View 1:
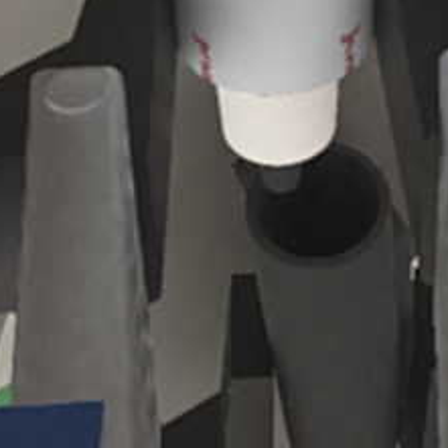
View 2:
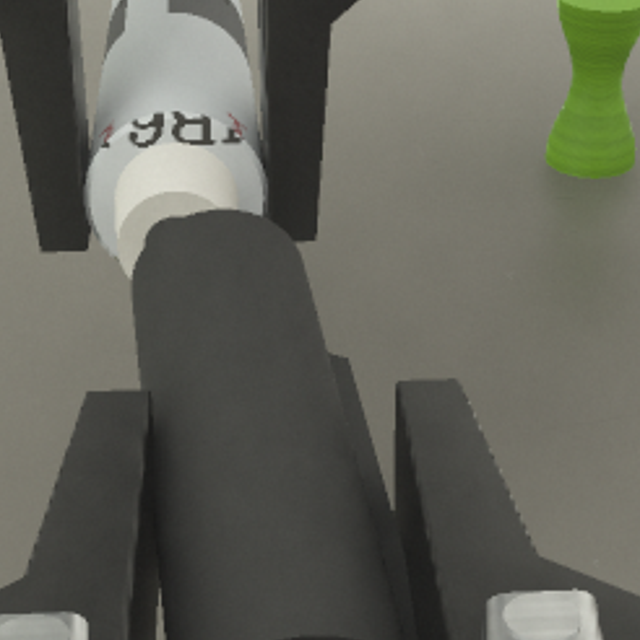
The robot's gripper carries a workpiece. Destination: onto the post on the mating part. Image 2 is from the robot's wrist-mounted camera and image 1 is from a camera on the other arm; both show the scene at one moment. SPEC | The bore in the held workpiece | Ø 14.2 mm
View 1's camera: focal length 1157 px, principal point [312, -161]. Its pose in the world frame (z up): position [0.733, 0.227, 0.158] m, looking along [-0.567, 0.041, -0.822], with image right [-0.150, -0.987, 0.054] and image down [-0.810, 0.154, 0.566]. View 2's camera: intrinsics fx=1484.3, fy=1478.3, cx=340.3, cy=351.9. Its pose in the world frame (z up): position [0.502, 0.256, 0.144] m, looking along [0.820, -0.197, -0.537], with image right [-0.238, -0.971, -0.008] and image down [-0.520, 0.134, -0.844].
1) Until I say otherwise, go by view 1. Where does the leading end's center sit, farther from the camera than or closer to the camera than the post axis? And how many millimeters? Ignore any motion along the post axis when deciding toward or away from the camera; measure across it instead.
closer, 0.9 mm
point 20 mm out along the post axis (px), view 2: [177, 378]
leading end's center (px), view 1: [317, 201]
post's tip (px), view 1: [281, 178]
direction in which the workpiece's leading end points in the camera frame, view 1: [-0.07, -0.77, -0.63]
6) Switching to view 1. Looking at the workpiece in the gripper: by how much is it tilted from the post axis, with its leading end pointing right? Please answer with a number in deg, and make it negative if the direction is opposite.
-4
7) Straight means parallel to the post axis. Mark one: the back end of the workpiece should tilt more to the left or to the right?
left
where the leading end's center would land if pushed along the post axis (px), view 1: [317, 183]
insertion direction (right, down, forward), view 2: [-0.10, -0.46, 0.88]
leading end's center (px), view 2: [218, 282]
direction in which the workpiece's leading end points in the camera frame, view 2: [-0.17, -0.59, 0.79]
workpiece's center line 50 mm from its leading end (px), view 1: [342, 406]
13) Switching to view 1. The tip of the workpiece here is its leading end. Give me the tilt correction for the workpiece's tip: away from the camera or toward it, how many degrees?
Away from the camera, 9°
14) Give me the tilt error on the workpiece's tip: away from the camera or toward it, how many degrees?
Toward the camera, 9°
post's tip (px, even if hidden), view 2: [177, 280]
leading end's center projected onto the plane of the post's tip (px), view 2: [217, 269]
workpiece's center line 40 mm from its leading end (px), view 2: [272, 576]
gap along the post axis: 2.9 mm
